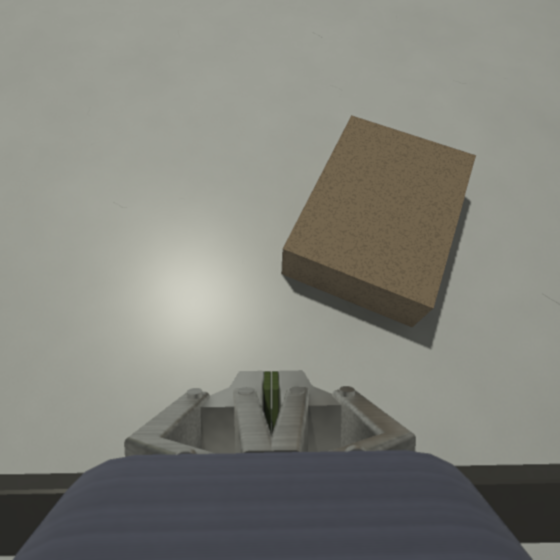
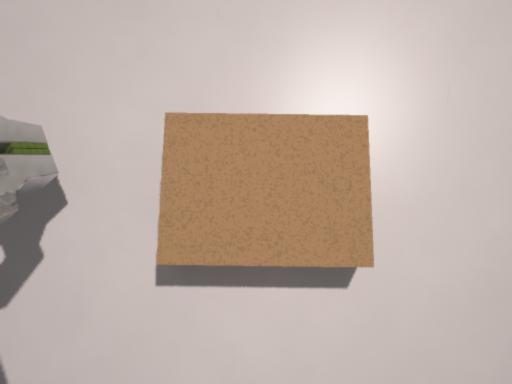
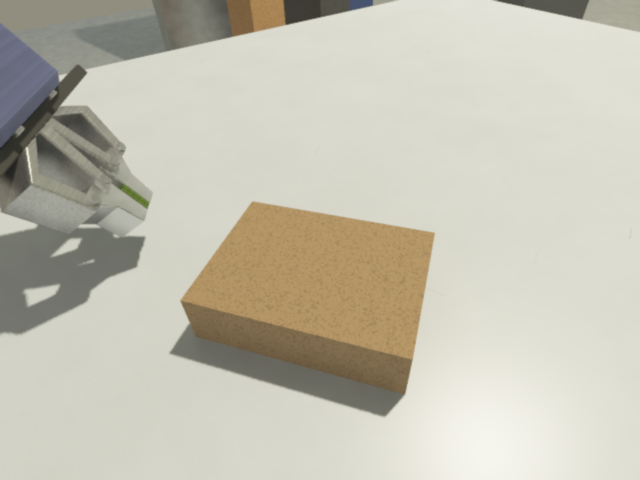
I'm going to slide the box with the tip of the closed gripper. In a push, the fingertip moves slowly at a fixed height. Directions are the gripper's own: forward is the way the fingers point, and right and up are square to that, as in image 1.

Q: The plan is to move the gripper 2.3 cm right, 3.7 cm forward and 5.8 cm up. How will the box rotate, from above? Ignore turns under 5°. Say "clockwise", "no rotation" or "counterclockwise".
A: clockwise

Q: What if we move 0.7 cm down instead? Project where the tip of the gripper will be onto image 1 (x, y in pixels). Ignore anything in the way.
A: [271, 410]

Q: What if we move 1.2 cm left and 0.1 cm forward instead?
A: [239, 392]

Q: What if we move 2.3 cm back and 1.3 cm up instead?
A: [271, 384]
